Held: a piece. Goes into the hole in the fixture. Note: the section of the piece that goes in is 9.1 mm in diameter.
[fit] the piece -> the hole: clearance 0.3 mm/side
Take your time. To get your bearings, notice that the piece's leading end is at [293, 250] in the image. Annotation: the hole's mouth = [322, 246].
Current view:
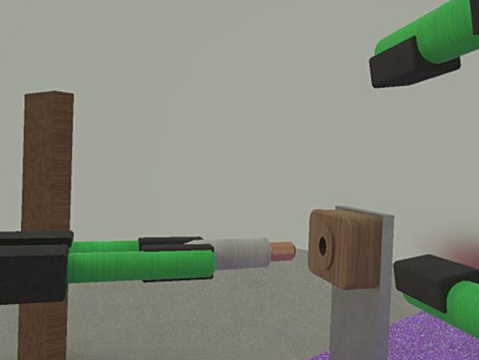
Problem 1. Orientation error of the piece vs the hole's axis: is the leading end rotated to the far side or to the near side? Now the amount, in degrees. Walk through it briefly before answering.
If it were straight, the piece would be seen about 70° from end-on
It's seen about 66° from end-on
Its back end leans 70 - 66 = 4° to the near side, so its leading end points to the far side
=> 4° to the far side
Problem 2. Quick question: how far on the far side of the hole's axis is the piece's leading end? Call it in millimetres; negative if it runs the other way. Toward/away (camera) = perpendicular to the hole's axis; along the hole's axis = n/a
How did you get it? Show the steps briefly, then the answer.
Leading end at [293, 250], hole at [322, 246]
Gap along the axis ≈ 16.3 mm
Pushed straight in, it lands at [324, 250]
Its miss has a component of 1.4 px to the near side
Scale that way ≈ 0.8 px/mm
Offset = 1.4 / 0.8 = 1.7 mm
=> -1.7
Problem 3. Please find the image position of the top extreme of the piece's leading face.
[292, 244]
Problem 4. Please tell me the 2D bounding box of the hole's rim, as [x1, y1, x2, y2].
[318, 236, 326, 256]
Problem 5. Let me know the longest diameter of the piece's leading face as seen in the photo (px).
13
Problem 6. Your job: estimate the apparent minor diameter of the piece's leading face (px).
5
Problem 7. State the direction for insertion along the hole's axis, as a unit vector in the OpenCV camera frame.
[0.91, 0.03, 0.42]
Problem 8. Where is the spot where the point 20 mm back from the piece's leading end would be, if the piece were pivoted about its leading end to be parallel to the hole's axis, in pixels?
[252, 252]
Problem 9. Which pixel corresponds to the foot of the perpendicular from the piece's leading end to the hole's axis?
[291, 247]
